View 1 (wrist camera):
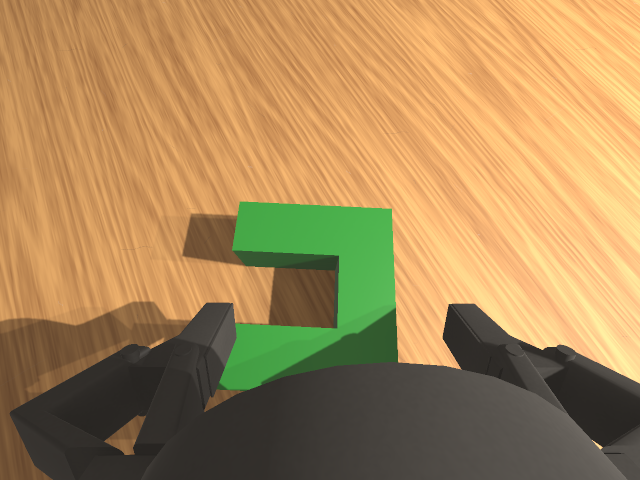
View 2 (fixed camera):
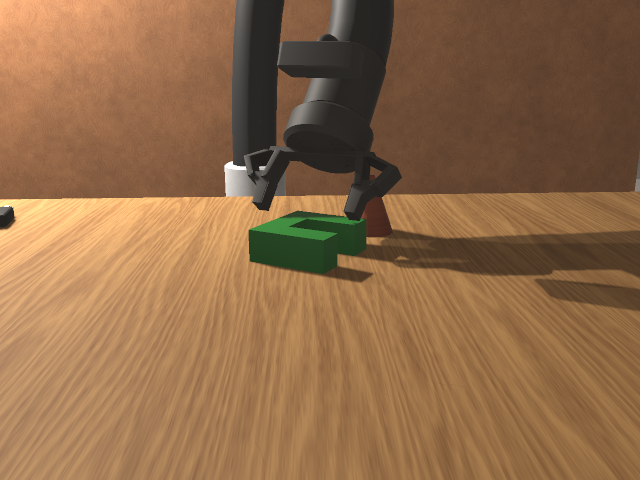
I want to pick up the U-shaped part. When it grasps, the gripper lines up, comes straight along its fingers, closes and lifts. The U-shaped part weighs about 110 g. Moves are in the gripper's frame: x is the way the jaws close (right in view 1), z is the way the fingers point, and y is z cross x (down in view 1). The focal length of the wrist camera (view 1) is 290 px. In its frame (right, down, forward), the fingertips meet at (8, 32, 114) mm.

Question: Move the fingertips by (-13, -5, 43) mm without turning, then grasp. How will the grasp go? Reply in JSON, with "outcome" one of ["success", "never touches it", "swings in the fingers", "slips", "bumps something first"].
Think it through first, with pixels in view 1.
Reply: Open fingertips: (230, 262) and (388, 263)
Their height above the table: 7 mm
Way in: clear.
The fingers overlap it by 35 mm from their tips.
Width at the pads: 73 mm
Once gripped, the pads press on it head-on.
Weight: about 110 g
Center of mass: (320, 294)
The pads can hold that.
Answer: {"outcome": "success"}

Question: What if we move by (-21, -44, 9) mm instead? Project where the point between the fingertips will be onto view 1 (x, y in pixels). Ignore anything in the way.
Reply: (286, 206)

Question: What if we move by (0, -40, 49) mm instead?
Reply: (336, 194)
